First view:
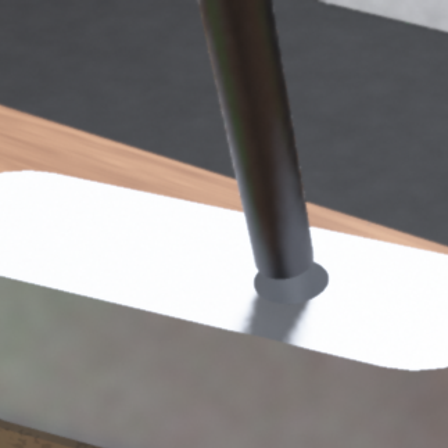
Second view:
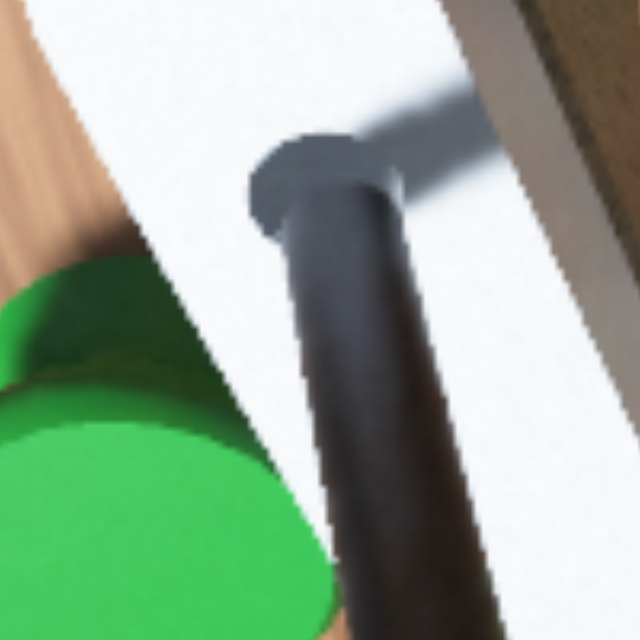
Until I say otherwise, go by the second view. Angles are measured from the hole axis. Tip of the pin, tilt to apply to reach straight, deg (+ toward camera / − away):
2°

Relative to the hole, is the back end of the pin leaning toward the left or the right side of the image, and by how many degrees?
Toward the right side, 7 degrees

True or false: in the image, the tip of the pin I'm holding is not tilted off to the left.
False

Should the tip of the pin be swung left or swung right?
It should be swung right.

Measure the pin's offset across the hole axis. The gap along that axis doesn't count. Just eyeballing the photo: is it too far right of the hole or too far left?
It's too far right.

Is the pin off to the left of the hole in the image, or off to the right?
It's off to the right.

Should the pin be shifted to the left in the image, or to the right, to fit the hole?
It should be shifted to the left.
